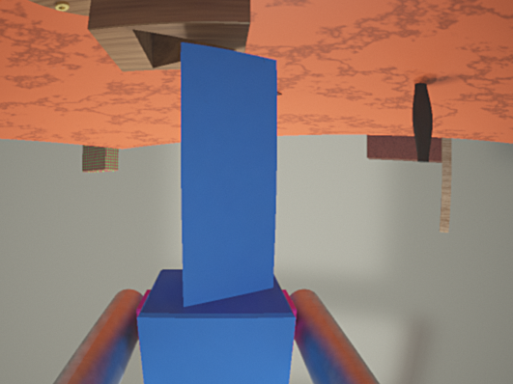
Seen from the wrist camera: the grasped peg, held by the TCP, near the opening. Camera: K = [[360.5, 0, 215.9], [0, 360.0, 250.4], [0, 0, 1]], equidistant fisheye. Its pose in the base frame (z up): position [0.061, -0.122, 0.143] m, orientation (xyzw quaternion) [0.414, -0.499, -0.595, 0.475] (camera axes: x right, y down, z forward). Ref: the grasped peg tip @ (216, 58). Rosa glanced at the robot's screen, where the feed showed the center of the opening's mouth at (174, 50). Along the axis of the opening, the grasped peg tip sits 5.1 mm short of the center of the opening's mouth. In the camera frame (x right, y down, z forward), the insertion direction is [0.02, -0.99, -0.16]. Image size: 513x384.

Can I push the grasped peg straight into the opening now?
Not yet. Tilt the grasped peg's tail end 5° towards the camera, pivoting on its tip. Move the grasped peg 13.4 mm left and 5.9 mm away from the camera. Then slide it straight in.
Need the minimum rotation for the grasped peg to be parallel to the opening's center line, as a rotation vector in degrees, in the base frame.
[0, 5, 0]
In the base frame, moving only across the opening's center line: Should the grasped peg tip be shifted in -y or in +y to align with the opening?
+y
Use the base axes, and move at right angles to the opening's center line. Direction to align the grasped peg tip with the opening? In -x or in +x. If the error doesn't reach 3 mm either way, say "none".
none
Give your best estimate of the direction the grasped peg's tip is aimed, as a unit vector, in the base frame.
[0.08, 0.00, -1.00]
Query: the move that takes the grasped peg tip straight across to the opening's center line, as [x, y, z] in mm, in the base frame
[-2.0, 14.5, 0.0]
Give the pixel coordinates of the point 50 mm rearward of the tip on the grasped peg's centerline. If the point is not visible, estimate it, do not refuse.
(216, 214)
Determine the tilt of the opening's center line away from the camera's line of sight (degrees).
67°
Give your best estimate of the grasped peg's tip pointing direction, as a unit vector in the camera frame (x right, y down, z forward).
[0.00, -0.97, -0.24]
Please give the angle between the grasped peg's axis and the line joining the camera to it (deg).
73°
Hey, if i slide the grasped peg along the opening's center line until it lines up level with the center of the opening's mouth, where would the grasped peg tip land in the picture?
(216, 44)
